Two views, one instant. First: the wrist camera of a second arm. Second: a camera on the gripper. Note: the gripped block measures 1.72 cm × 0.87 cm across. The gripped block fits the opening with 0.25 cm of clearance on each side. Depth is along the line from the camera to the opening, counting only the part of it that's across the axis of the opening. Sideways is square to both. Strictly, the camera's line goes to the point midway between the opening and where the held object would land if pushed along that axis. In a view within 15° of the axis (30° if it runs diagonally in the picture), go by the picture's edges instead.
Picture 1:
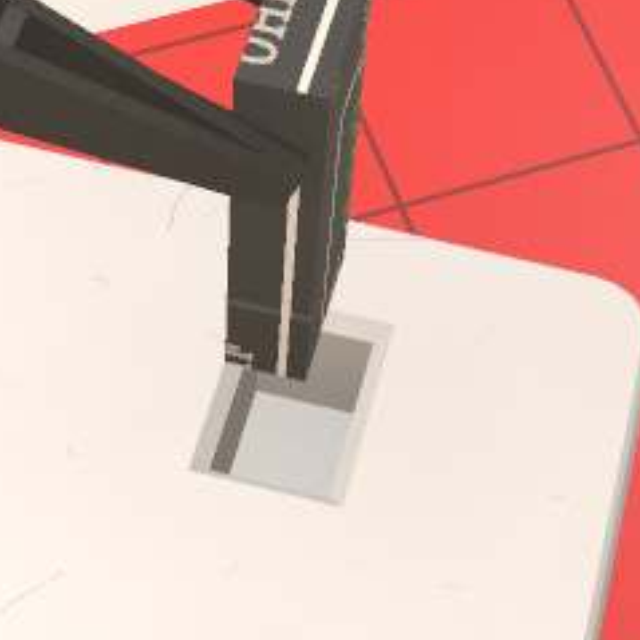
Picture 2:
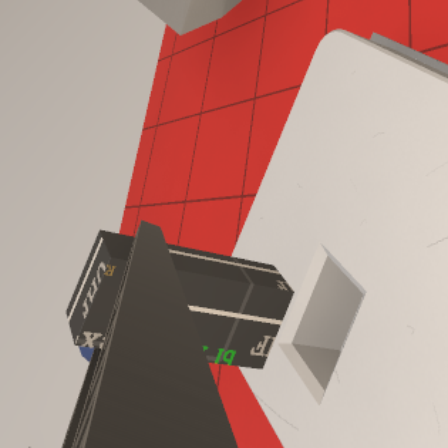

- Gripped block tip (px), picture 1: [285, 310]
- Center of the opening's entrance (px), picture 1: [294, 395]
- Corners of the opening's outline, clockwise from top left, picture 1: [260, 306], [375, 333], [329, 489], [209, 460]
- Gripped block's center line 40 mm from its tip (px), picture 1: [304, 37]
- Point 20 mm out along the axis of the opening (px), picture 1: [303, 284]
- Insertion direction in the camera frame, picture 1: [-0.07, 0.53, 0.85]
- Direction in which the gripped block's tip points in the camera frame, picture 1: [-0.07, 0.53, 0.85]
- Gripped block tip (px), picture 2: [268, 315]
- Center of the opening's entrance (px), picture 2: [319, 319]
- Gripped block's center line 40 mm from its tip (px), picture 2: [97, 287]
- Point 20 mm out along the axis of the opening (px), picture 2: [245, 306]
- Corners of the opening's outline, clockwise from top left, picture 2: [321, 254], [357, 293], [317, 390], [285, 342]
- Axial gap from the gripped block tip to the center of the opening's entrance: 15 mm
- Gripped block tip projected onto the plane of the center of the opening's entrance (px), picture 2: [323, 324]
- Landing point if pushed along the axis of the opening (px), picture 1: [279, 391]
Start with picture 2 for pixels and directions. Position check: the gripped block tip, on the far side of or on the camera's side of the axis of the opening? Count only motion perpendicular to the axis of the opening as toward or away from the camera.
Camera's side
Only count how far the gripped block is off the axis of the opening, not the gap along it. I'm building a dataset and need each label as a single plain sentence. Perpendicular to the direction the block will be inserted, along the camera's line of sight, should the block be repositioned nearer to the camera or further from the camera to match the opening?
It should be repositioned further from the camera.
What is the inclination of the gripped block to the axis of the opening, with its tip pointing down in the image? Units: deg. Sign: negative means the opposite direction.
0
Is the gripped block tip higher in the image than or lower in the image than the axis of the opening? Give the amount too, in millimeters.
Lower, 1 mm
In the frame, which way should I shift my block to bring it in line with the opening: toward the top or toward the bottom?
top
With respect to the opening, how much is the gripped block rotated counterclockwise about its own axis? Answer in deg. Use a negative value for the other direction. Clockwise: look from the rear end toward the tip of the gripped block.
0
